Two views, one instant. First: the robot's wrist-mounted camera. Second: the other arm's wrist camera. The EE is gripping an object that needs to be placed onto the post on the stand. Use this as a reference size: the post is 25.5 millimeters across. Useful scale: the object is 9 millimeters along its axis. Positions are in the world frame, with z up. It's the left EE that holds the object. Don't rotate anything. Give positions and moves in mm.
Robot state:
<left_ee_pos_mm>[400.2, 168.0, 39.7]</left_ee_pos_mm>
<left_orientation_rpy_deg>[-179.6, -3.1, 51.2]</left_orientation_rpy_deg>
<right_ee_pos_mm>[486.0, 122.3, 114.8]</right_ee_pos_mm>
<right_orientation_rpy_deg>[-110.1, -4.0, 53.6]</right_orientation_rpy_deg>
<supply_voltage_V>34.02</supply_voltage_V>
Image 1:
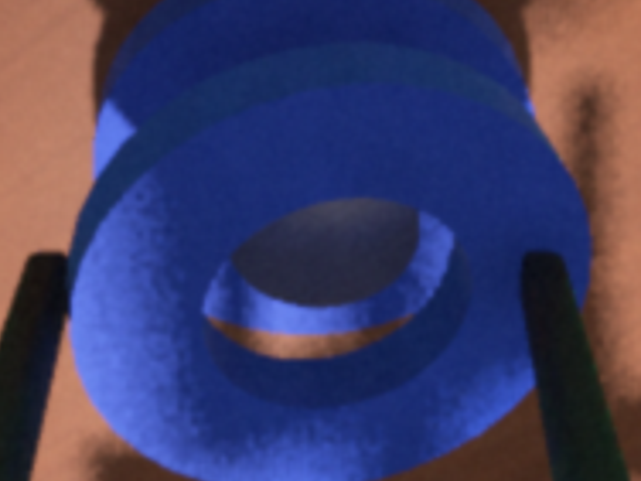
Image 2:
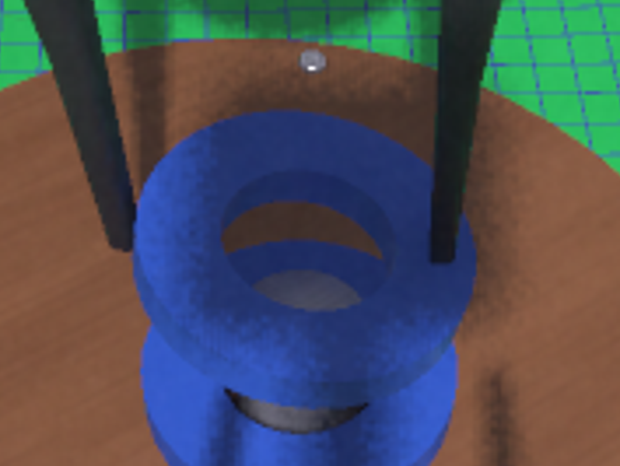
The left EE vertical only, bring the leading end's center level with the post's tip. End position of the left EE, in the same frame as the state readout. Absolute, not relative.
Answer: [400.2, 168.0, 29.1]
